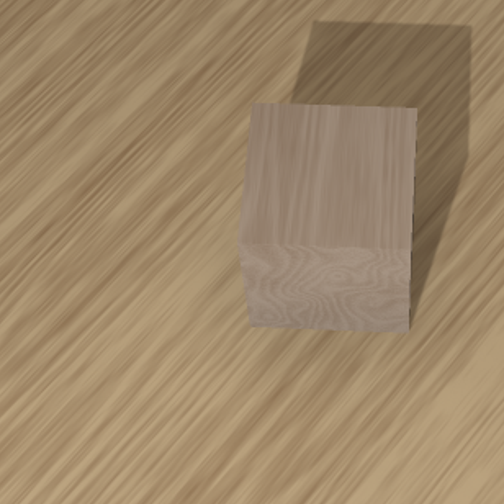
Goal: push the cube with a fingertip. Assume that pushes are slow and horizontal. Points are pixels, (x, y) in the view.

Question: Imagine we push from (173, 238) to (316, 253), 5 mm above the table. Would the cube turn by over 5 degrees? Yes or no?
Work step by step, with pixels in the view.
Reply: In the view, it goes mostly right.
The center of mass is at (331, 219). Projected to the push's height, it's at (333, 255).
The push's line passes through the center of mass.
Pushing right, through the center of mass, slides it with almost no turn.
Answer: No
